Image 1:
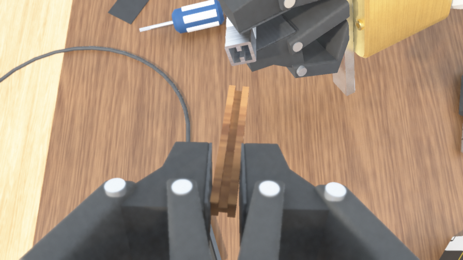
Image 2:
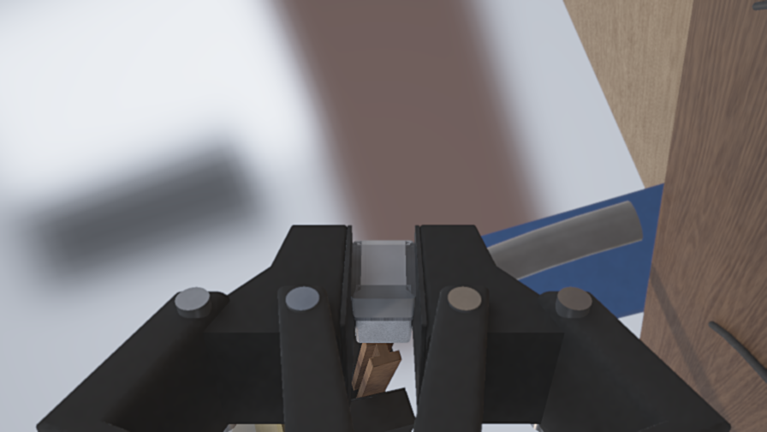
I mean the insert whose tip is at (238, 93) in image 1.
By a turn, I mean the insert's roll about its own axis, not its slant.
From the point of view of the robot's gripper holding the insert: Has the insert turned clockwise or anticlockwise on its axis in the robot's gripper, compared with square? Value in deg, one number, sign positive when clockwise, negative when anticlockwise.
0
